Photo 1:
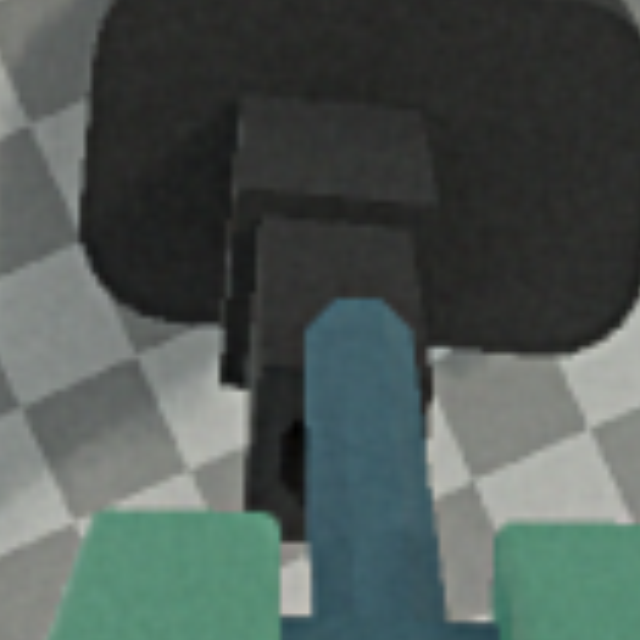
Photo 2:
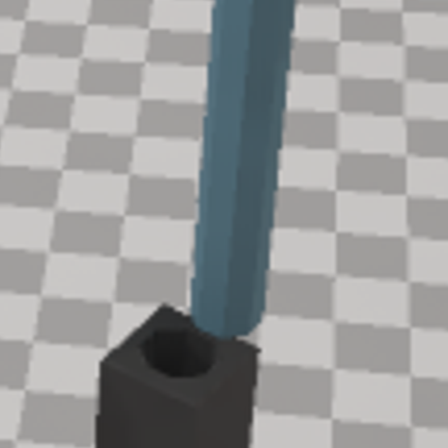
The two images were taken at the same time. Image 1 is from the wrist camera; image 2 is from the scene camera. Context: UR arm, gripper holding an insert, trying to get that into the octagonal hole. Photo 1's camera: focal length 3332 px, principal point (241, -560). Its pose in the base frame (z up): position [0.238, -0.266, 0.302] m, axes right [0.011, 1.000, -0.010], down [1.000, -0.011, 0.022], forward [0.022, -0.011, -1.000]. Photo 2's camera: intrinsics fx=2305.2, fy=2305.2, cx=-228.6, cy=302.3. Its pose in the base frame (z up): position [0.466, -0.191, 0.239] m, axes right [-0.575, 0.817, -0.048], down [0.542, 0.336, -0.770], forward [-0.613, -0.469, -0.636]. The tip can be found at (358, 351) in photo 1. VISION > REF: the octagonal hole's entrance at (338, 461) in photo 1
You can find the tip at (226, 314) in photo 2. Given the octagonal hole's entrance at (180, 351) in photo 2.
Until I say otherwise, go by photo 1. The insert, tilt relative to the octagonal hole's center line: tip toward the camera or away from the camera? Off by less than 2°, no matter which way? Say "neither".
neither

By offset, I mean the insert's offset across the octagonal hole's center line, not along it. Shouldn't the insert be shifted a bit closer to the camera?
No

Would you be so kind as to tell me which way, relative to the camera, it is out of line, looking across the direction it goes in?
Toward the camera

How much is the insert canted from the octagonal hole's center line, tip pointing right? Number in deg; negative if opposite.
0

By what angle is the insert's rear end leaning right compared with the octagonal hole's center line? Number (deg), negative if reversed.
0
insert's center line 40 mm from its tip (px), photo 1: (375, 590)
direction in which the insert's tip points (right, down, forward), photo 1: [0.01, -0.04, 1.00]
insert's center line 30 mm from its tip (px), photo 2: (248, 63)
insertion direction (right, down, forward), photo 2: [0.05, 0.77, 0.64]
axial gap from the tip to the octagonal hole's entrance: 0 mm
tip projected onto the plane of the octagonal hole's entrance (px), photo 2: (226, 316)
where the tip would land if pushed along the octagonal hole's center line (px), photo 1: (358, 350)

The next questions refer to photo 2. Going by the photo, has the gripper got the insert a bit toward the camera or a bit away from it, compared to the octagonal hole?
A bit away from the camera, 6 mm.

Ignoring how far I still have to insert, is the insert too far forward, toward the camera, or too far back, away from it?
It's too far back.
